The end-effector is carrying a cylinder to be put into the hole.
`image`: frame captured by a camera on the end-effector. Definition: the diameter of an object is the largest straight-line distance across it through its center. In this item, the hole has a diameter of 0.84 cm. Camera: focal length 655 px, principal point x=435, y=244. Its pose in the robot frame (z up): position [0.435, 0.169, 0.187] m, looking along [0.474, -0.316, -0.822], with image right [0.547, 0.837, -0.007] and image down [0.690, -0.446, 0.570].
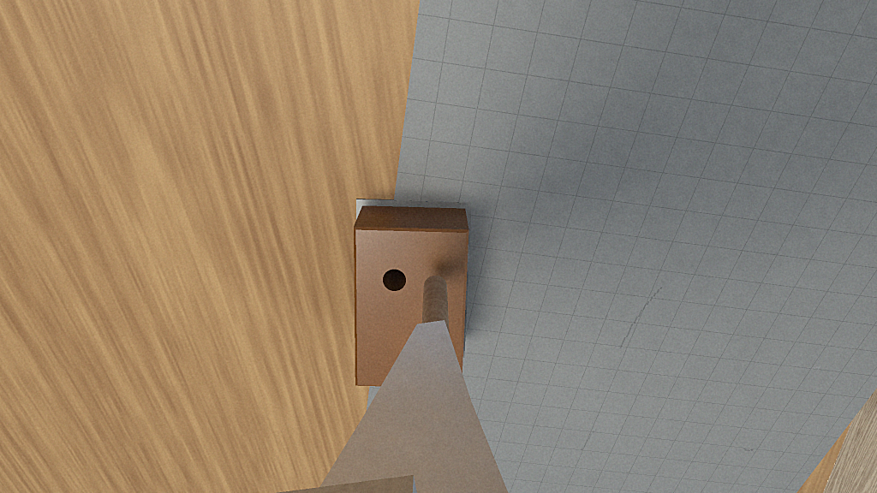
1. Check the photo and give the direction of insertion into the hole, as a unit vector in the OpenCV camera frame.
[0.00, -0.31, 0.95]

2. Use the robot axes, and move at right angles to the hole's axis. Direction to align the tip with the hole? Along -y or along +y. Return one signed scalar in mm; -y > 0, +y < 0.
13.6

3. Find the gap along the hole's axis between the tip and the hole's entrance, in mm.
11.7

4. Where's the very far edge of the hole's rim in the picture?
x=393, y=291

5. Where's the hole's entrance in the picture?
x=394, y=280

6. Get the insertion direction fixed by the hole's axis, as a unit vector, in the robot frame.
[0.24, -0.16, -0.96]

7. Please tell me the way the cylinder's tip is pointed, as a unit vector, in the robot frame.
[0.24, -0.16, -0.96]

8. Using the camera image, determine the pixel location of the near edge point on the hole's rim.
x=395, y=269

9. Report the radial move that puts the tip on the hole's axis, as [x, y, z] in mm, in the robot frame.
[-6.0, -13.6, 0.8]

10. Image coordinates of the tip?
x=435, y=285

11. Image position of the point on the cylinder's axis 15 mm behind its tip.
x=435, y=302

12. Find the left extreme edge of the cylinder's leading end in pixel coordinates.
x=425, y=284

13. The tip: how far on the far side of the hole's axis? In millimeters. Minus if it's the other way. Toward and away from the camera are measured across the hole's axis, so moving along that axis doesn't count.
-3.8

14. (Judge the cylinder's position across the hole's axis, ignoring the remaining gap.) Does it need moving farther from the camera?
Yes.

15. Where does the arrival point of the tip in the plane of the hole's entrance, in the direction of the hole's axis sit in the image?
x=435, y=273
